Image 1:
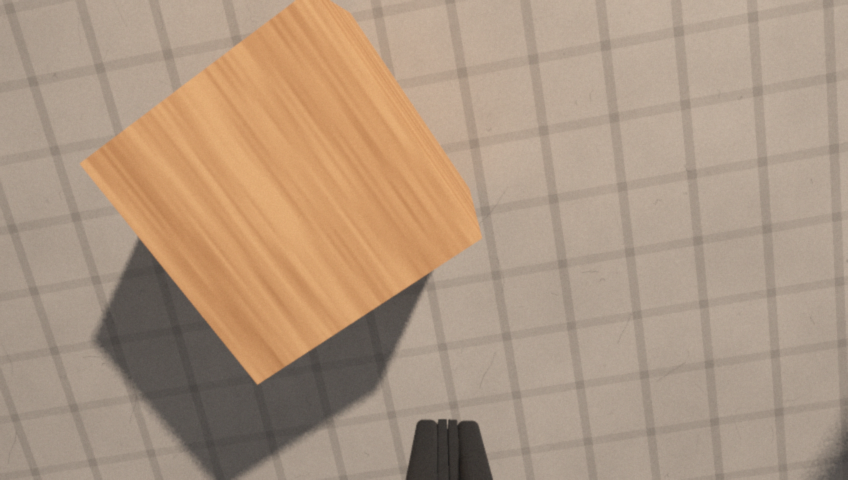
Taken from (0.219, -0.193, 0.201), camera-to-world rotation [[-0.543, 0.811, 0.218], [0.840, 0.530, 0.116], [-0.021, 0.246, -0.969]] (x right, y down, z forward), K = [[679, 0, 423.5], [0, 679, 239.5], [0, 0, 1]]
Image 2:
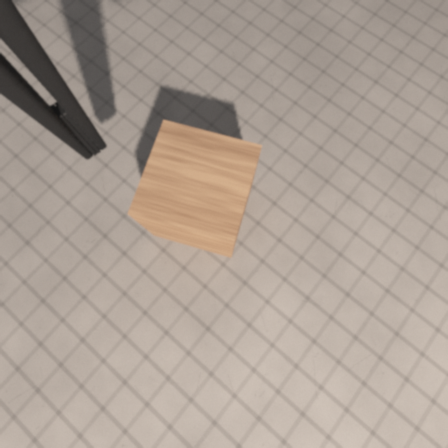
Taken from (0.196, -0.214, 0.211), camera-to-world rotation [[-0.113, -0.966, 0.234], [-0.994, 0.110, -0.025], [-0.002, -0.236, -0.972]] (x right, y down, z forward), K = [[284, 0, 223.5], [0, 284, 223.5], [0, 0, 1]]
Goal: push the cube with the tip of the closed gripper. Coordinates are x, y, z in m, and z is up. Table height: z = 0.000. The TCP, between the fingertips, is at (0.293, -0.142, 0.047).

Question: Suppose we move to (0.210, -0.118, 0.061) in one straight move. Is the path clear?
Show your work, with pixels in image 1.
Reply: Path of the gripper's tip: (447, 434) to (765, 230)
Height above the table: 0.047 m to 0.061 m
Nothing is in the way.
Answer: Yes

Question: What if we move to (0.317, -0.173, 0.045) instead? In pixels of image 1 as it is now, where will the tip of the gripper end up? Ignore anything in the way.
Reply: (296, 439)

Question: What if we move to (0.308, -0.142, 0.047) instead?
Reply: (415, 477)

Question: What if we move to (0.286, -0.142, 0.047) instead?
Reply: (464, 411)

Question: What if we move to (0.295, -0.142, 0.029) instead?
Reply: (443, 404)
